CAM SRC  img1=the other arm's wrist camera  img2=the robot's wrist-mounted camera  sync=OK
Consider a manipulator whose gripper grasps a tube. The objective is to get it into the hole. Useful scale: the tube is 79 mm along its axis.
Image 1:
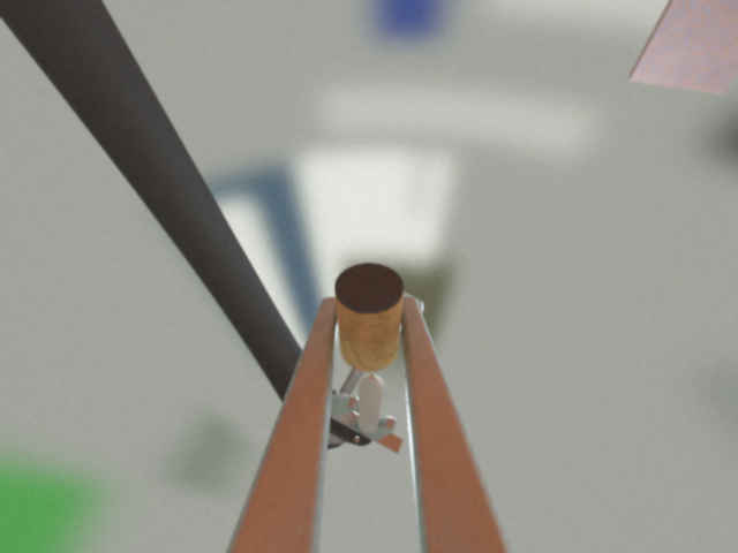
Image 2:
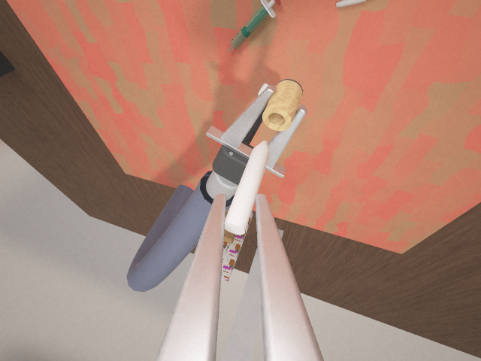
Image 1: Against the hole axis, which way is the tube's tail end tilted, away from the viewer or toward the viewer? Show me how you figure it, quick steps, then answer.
Tip at [372, 377]
50 mm back along its center line: [369, 409]
If it were straight, that would be at [371, 422]
The difference has a component of 12.9 px away from the viewer
At about 1.59 px/mm, that's 12.9 / 1.59 = 8.1 mm
Its tail end leans asin(8.1 / 50) = 9° that way, so its tip points toward the viewer
Final answer: away
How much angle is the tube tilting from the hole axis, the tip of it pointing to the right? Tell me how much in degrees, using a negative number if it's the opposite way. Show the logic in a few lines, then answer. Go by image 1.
Tip at [372, 377]
50 mm back along its center line: [369, 409]
If it were straight, that would be at [371, 422]
The difference has a component of 1.8 px to the left
At about 1.63 px/mm, that's 1.8 / 1.63 = 1.1 mm
Its tail end leans asin(1.1 / 50) = 1° that way, so its tip points to the right
Final answer: 1
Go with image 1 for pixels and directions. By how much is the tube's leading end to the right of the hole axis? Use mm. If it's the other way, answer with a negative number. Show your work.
Tip at [372, 377], hole at [368, 346]
Gap along the axis ≈ 27.3 mm
Pushed straight in, it lands at [372, 344]
Its miss has a component of 3.5 px to the right
Scale that way ≈ 2.21 px/mm
Offset = 3.5 / 2.21 = 1.6 mm
Final answer: 1.6
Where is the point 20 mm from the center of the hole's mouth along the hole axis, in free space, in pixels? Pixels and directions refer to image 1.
[368, 371]
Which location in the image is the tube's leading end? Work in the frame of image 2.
[264, 142]
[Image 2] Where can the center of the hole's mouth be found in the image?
[276, 120]
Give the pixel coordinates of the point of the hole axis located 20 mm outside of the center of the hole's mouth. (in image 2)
[269, 137]
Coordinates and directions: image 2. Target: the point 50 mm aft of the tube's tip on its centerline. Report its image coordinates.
[247, 191]
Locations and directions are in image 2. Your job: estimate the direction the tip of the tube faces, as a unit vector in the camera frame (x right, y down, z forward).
[0.30, -0.77, 0.57]
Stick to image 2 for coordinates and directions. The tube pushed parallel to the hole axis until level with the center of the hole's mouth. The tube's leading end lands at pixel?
[275, 118]
